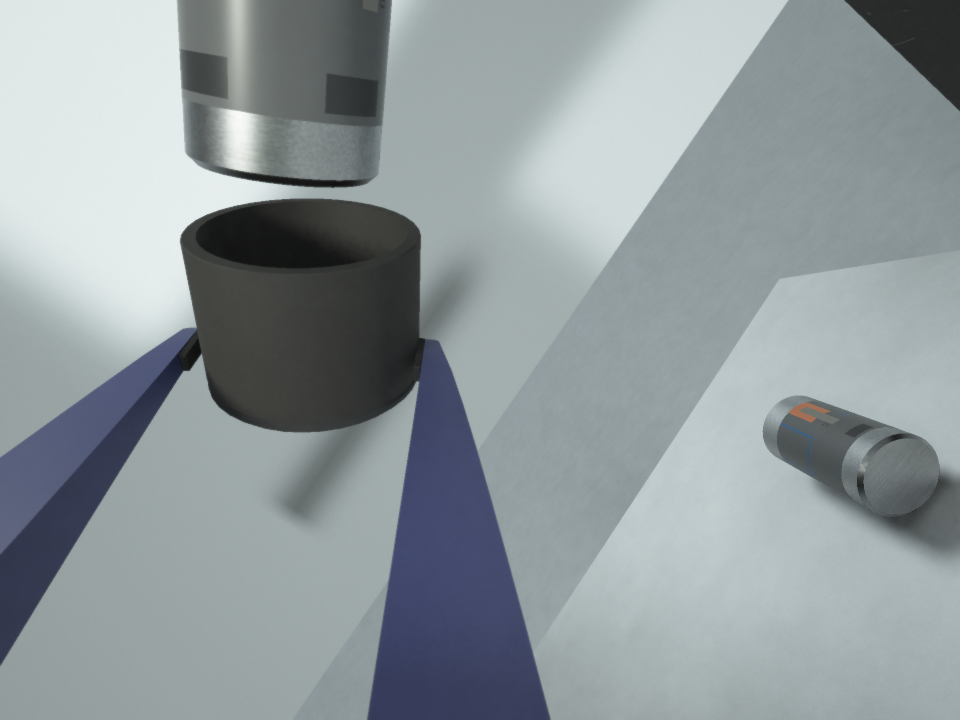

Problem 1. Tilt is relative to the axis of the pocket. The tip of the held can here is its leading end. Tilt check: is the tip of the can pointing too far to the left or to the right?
left
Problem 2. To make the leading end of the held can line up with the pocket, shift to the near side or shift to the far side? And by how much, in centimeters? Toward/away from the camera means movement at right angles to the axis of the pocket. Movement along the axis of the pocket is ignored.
near side, 0.22 cm
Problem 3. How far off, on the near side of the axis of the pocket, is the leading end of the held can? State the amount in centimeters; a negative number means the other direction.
-0.22
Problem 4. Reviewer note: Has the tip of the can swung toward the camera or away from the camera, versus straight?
The tip has swung 4° toward the camera.
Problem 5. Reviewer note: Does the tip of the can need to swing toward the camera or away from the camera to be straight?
The tip needs to swing 4° away from the camera.
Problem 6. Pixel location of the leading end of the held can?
(286, 170)
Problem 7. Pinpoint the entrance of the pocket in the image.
(305, 230)
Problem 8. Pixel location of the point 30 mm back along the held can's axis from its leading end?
(288, 27)
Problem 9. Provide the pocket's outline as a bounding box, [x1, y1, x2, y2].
[195, 201, 407, 268]
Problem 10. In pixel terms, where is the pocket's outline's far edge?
(302, 201)
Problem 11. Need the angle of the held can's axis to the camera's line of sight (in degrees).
81 deg
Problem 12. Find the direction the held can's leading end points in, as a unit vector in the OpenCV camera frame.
[-0.15, 0.90, 0.41]
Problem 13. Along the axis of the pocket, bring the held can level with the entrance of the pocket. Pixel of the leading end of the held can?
(291, 227)
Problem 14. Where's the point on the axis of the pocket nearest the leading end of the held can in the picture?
(300, 172)
